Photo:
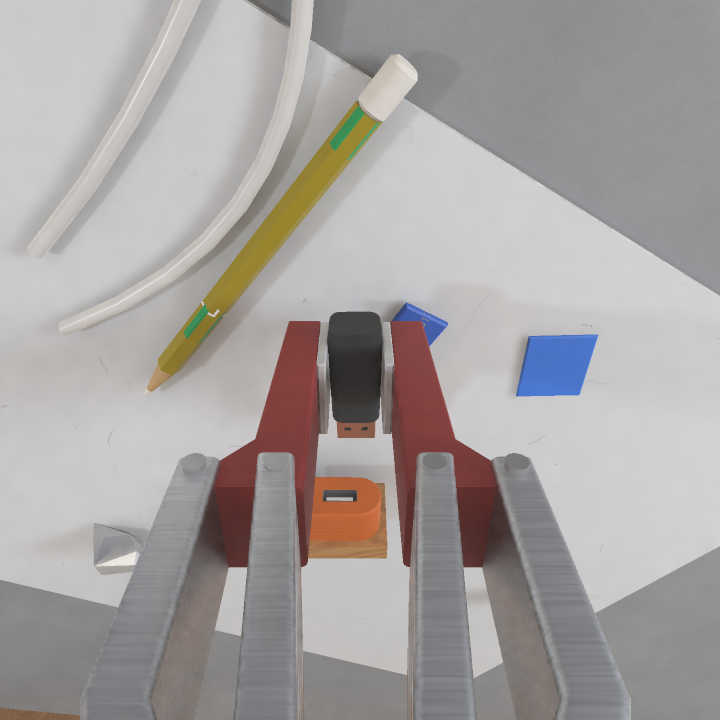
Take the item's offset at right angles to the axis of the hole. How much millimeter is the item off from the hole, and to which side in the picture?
5.7 mm to the right
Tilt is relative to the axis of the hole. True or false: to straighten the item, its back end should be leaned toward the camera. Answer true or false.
false
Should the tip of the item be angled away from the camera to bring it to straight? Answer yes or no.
no
